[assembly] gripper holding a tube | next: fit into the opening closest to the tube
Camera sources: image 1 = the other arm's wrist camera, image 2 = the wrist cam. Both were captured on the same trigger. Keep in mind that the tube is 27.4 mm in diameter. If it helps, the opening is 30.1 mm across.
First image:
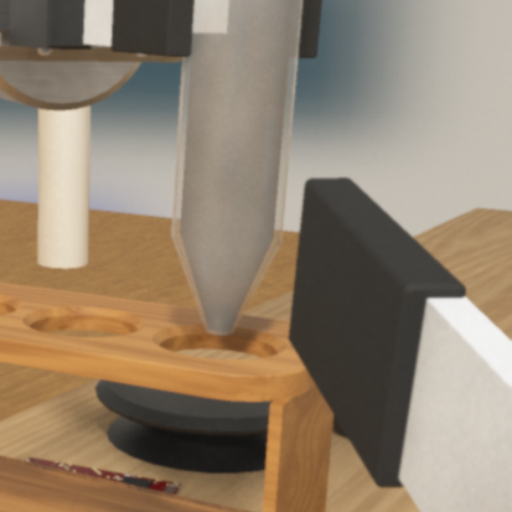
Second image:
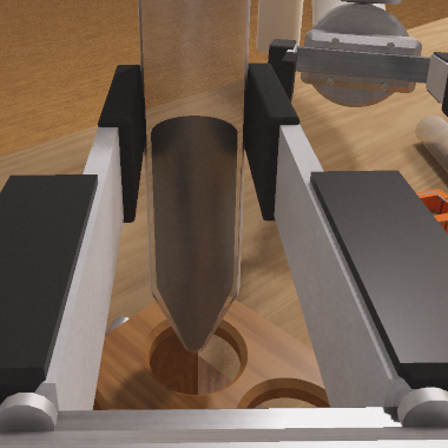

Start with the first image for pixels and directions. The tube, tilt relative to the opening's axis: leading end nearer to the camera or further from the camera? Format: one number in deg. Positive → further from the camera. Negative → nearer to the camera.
+1

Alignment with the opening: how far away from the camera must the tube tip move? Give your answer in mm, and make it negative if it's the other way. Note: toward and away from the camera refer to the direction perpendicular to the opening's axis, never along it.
-0.1

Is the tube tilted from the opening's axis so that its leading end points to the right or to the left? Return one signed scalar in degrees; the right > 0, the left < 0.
-1

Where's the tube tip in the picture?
(219, 331)

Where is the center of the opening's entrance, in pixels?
(218, 341)

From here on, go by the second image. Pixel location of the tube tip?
(194, 345)

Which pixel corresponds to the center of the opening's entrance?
(194, 350)

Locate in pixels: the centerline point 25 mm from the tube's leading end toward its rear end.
(194, 282)

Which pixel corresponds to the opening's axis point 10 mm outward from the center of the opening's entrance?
(195, 327)

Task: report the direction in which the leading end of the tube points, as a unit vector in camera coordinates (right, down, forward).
[0.01, 0.92, 0.39]

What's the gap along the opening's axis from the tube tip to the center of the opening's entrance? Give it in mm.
2.6 mm

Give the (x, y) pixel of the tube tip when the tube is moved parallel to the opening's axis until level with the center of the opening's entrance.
(194, 351)

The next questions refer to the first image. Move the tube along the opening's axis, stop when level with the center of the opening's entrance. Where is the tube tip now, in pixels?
(218, 341)

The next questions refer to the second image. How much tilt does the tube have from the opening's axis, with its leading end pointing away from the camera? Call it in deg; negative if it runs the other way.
-1
